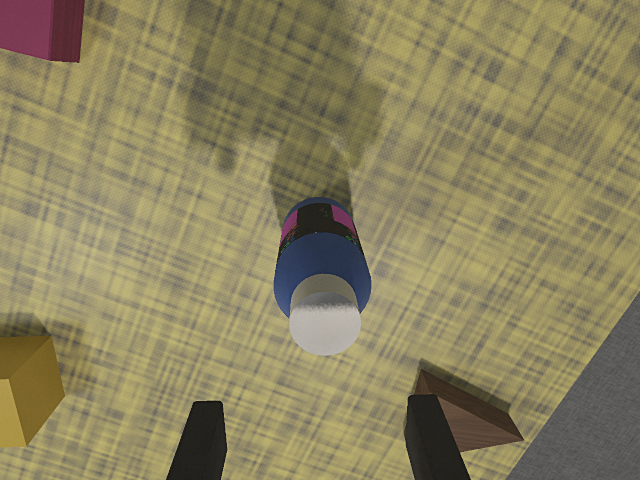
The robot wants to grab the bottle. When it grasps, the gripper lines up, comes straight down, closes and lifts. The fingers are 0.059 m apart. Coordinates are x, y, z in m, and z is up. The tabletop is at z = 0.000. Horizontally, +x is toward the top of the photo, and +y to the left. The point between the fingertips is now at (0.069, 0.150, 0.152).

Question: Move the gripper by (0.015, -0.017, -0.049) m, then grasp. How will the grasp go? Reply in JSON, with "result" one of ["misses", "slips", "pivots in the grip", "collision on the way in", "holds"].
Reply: {"result": "holds"}

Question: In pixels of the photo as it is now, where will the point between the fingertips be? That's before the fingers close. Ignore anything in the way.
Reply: (355, 310)

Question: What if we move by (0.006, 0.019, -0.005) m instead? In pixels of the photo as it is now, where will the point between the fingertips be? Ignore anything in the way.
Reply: (257, 397)

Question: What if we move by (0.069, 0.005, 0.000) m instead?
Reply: (298, 219)
